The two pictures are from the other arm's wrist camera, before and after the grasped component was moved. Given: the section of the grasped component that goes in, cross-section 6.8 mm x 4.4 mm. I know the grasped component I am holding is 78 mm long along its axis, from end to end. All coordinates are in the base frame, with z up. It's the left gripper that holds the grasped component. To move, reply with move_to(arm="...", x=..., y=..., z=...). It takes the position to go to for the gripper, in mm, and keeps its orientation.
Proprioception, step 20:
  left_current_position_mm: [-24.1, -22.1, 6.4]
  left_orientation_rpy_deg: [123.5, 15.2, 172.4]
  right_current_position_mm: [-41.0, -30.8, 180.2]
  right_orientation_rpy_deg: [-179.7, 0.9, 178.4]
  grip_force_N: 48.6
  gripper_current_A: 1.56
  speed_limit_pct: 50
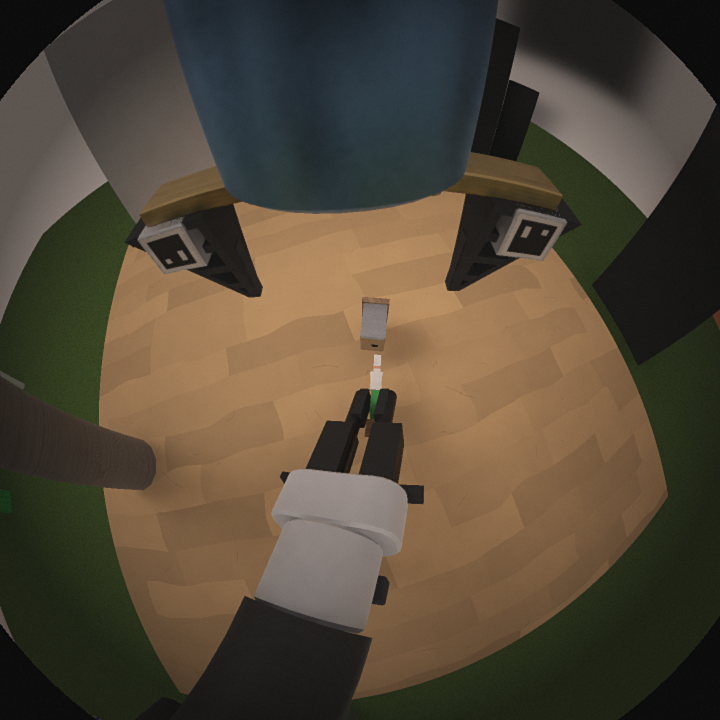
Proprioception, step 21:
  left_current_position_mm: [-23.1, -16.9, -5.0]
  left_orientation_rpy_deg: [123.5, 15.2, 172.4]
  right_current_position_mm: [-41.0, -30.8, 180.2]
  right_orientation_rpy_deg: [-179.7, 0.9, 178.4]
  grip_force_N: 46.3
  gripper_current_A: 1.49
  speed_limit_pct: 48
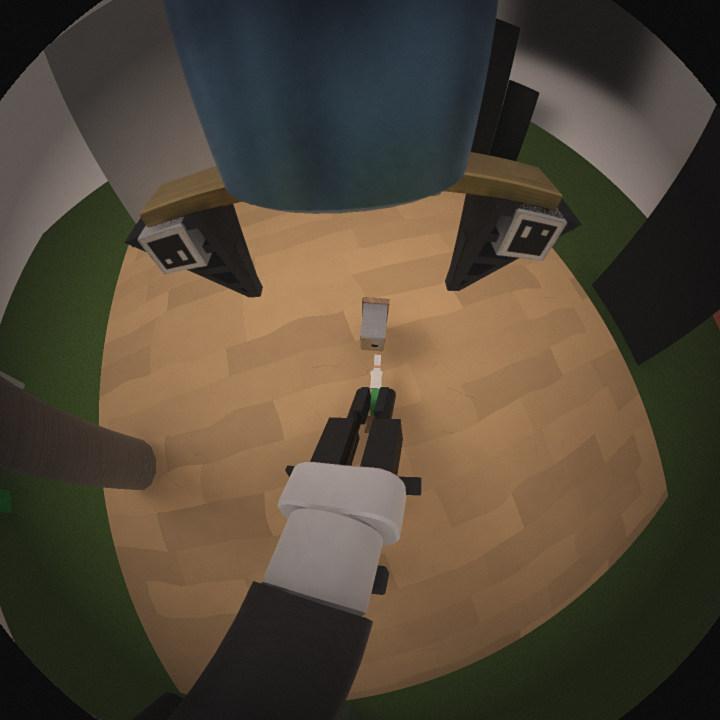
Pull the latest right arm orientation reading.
[-179.7, 0.9, 178.4]
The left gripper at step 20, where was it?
[-24.1, -22.1, 6.4]
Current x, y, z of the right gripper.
[-41.0, -30.8, 180.2]
